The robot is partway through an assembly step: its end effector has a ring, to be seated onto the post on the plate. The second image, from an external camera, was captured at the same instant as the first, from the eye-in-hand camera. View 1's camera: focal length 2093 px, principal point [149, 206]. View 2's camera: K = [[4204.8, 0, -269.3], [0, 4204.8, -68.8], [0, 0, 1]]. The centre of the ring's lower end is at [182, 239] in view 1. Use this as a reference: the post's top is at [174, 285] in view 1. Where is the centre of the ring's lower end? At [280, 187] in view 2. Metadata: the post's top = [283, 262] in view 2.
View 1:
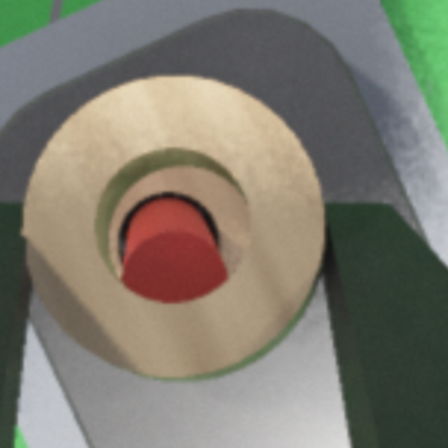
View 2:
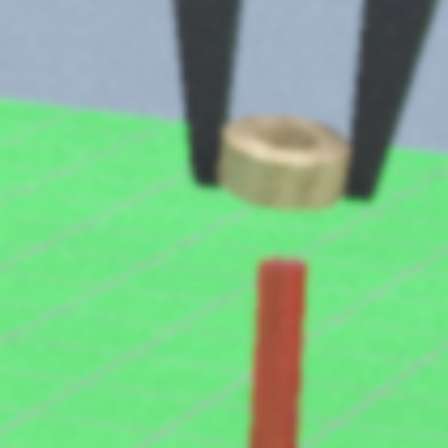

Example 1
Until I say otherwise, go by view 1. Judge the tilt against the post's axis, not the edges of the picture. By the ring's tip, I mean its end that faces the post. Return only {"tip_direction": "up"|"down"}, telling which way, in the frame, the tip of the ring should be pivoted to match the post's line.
{"tip_direction": "up"}
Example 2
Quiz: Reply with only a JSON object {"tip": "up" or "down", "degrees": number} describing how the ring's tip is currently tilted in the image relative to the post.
{"tip": "down", "degrees": 10}
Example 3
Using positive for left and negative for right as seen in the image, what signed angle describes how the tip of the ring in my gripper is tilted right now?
-5°
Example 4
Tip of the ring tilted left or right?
Right
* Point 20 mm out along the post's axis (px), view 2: [289, 139]
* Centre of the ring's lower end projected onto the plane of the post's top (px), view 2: [276, 268]
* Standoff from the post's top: 13.0 mm
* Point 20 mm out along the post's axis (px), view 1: [178, 311]
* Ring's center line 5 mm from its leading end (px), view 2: [284, 158]
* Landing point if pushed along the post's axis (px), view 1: [179, 228]
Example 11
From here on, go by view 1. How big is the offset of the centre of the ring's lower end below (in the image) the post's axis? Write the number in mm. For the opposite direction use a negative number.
-4.3
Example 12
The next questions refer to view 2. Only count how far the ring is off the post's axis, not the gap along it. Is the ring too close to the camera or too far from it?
Too close
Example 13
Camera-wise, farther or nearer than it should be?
Nearer
